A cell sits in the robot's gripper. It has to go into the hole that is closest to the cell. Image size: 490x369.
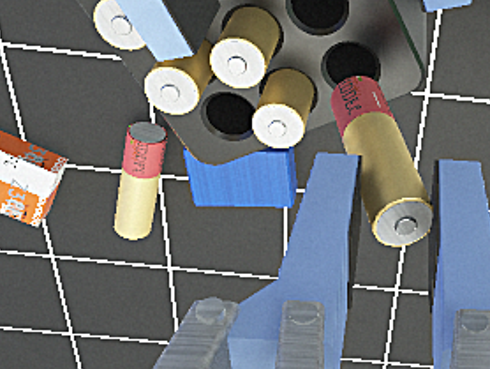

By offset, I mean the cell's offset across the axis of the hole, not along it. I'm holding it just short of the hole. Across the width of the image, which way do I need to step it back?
To the left.
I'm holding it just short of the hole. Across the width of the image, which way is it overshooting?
To the right.
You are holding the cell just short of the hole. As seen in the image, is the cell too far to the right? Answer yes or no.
Yes
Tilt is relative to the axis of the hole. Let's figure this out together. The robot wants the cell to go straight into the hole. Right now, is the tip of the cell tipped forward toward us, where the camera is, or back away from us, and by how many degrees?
Forward toward us, 2 degrees.
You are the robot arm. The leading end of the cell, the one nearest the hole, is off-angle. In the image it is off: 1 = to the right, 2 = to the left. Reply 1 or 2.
2
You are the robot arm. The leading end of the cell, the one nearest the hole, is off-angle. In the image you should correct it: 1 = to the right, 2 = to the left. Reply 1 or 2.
1
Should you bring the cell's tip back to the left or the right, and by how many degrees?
The right, 17°
